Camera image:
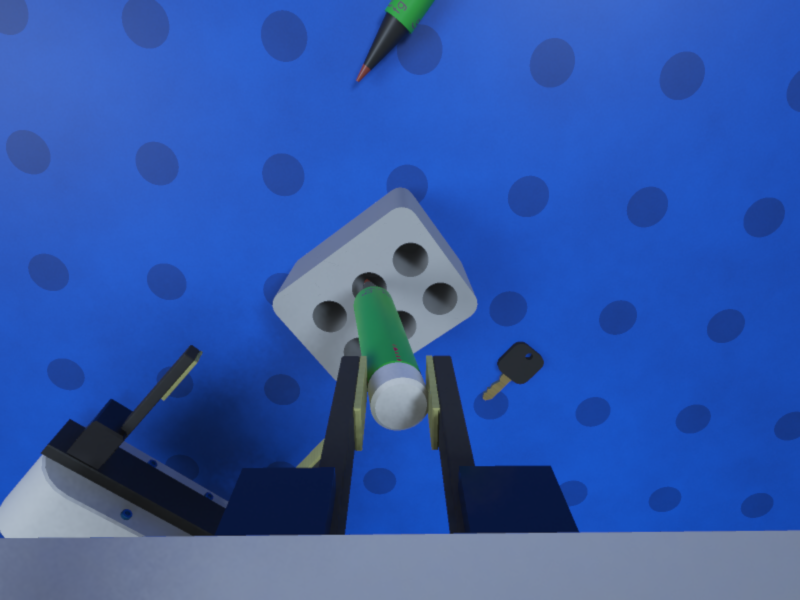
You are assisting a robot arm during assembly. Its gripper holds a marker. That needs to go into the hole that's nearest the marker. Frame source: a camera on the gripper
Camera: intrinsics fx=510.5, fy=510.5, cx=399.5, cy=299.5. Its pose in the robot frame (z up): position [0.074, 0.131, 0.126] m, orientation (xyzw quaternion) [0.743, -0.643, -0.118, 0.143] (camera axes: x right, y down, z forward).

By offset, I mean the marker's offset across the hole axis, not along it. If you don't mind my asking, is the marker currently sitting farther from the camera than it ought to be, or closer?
closer
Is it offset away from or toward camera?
Toward
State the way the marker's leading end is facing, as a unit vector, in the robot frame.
[-0.04, 0.13, -0.99]
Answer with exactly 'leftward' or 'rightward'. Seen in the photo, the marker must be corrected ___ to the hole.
rightward
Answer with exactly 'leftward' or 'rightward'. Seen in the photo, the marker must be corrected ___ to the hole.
rightward
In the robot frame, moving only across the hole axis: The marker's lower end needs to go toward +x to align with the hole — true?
no
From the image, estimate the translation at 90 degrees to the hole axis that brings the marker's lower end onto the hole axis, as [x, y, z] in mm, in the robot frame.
[-3.7, -1.4, 0.0]
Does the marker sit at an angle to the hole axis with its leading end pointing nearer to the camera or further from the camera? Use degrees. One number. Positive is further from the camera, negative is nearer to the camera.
2.7
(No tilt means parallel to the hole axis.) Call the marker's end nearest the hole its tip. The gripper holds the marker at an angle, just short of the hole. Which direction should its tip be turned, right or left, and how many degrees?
Right, 7.3 degrees
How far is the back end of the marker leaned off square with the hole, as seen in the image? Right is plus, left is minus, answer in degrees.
7.3°
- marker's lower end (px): x=366, y=281
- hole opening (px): x=369, y=288
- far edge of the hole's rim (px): x=367, y=305
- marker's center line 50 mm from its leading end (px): x=380, y=329
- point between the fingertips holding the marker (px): x=396, y=373
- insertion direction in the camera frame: [-0.01, -0.36, 0.93]
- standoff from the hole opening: 1 mm
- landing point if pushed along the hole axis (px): x=367, y=280
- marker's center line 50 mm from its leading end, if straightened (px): x=358, y=333
